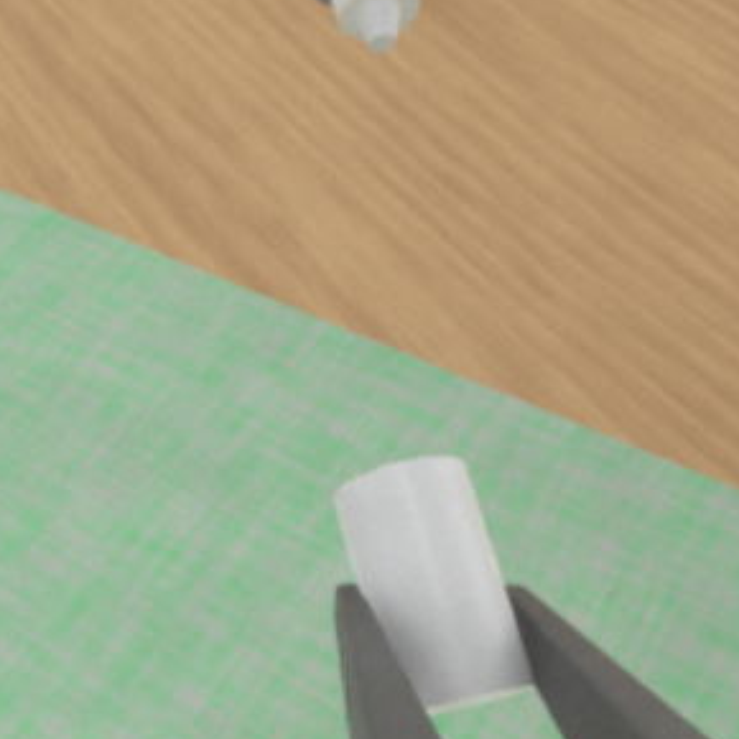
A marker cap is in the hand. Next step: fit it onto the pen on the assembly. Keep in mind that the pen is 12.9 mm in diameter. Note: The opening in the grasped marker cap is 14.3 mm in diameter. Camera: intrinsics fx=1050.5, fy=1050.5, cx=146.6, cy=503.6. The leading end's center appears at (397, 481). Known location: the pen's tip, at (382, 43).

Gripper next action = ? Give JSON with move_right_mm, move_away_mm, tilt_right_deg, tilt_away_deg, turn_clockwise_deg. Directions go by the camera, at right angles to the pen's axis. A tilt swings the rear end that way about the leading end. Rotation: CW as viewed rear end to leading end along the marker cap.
{"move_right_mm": 5.4, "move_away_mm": 0.2, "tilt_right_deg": -9, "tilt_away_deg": 1, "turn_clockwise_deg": 0}
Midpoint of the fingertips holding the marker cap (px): (426, 597)
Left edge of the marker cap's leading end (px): (333, 499)
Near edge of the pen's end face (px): (381, 34)
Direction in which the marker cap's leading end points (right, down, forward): [-0.21, -0.93, 0.30]
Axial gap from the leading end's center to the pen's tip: 0.065 m
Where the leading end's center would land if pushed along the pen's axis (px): (344, 51)
